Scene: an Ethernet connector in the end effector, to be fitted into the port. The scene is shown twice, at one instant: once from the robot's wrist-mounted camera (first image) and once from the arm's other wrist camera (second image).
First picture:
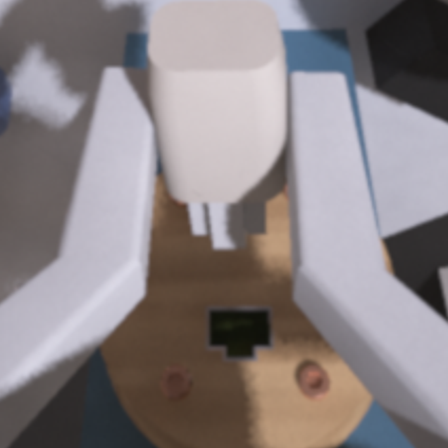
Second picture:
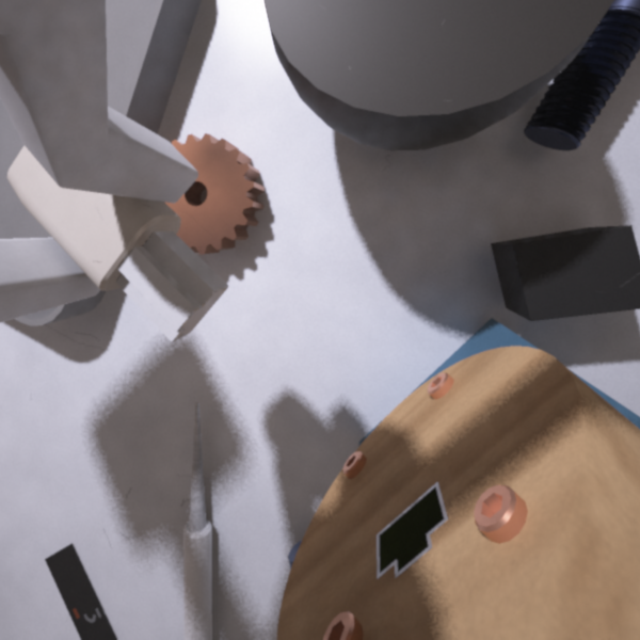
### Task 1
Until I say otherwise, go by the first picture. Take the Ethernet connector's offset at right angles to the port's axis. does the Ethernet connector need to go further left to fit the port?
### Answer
no
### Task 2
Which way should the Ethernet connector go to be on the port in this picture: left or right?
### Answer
right
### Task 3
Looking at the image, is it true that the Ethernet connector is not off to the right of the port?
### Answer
Yes
